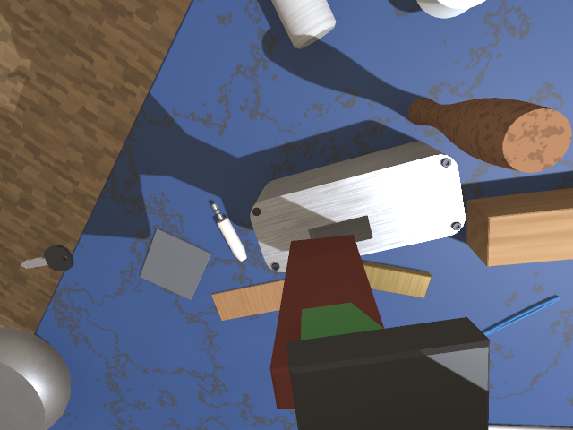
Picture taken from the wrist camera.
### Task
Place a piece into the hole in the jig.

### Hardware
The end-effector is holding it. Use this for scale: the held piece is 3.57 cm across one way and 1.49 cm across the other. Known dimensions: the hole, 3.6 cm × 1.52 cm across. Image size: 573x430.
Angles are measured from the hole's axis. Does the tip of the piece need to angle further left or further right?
Further right
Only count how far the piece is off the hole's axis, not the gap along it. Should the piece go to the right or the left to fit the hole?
It should go to the right.
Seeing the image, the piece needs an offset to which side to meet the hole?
The right
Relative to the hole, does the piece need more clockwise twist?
No.
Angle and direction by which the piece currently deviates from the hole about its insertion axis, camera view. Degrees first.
9° clockwise
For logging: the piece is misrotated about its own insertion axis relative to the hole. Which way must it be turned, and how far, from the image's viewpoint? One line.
counterclockwise 9 degrees
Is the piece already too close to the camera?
No
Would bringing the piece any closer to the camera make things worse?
No
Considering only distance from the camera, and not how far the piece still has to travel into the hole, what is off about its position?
It is too far from the camera
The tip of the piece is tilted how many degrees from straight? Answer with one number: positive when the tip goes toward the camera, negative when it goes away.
-3°
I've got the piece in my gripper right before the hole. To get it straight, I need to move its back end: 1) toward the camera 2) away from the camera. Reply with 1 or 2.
2
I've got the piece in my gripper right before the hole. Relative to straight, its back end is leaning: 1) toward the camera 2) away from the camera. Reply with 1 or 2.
1
